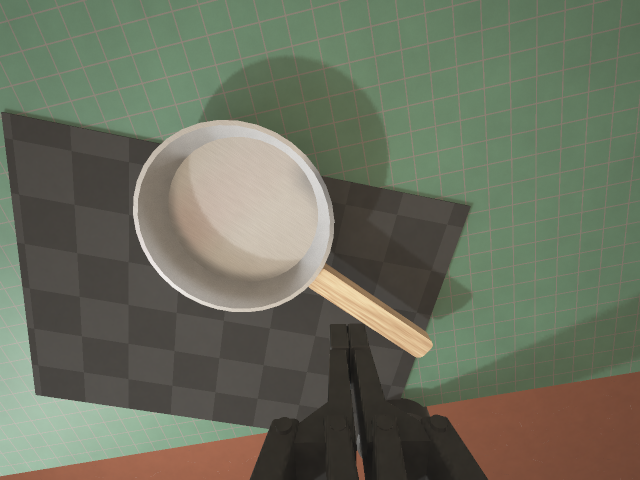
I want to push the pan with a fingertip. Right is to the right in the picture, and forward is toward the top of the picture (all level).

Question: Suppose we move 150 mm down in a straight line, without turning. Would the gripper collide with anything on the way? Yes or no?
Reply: Yes
